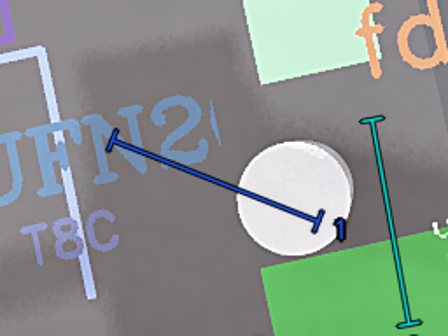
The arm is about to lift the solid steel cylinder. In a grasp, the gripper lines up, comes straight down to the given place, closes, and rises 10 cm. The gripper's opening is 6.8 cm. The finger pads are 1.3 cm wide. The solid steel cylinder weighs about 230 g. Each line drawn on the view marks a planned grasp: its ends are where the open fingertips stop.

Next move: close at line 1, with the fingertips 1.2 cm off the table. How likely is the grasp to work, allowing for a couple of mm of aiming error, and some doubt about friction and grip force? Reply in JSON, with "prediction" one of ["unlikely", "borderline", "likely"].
{"prediction": "unlikely"}
